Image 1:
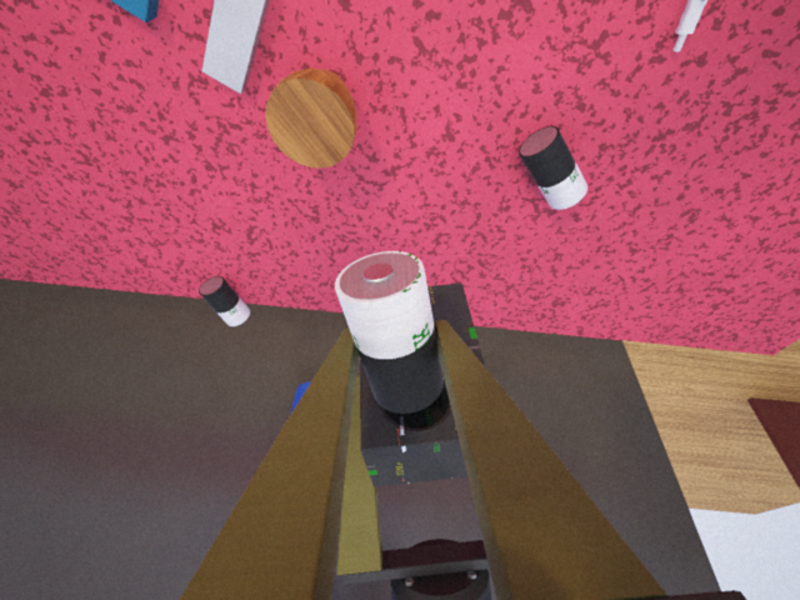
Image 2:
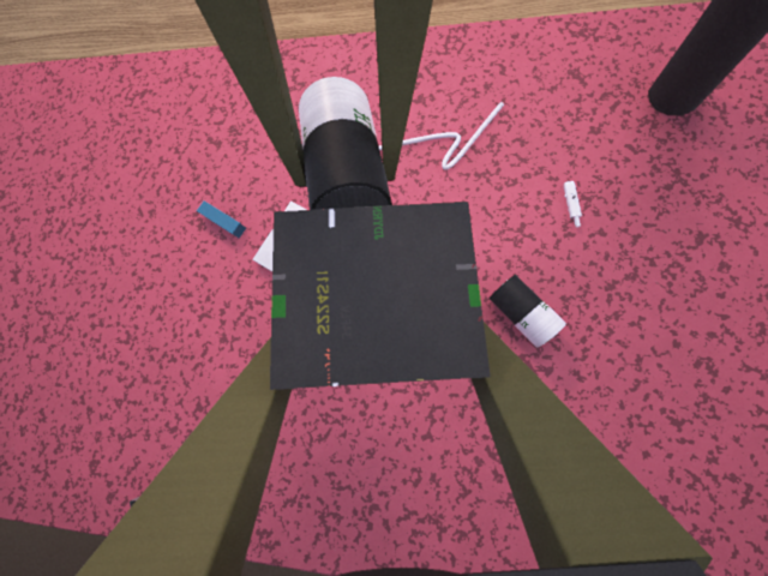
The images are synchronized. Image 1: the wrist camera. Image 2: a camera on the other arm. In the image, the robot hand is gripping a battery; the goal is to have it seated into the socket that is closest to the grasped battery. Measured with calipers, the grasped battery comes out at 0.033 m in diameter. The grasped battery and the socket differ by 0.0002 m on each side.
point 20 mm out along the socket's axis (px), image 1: (414,371)
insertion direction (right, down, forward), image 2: [0.06, 0.97, -0.24]
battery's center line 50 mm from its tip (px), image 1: (385,298)
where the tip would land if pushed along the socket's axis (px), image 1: (408,393)
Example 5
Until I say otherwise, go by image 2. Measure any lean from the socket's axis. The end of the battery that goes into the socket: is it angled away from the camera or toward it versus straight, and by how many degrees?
Toward the camera, 12°
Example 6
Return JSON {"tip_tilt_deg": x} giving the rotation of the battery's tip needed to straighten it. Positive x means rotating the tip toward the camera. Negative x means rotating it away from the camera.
{"tip_tilt_deg": -12}
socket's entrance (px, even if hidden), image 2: (361,235)
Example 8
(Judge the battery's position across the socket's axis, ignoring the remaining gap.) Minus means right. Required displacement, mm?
-3.4 mm
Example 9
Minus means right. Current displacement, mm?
3.4 mm
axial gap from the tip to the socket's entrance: 9.9 mm
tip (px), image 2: (352,212)
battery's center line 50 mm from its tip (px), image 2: (337,126)
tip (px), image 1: (407,383)
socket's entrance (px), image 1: (415,393)
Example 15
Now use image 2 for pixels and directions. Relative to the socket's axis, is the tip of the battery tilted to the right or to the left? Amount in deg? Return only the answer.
right, 6 degrees
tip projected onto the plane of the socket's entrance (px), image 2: (352,235)
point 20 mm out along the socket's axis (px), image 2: (359,189)
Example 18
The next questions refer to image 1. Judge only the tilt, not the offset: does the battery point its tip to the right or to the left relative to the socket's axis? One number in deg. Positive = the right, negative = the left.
8
